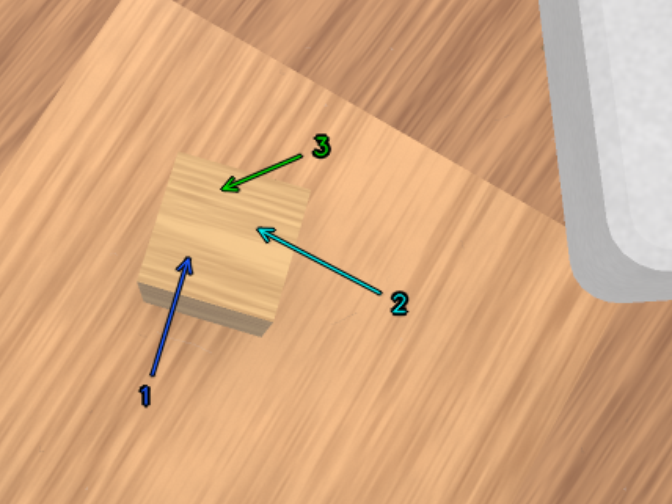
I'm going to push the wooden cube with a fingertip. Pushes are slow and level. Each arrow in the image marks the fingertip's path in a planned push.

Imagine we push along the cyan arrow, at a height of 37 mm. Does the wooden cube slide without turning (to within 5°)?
No.
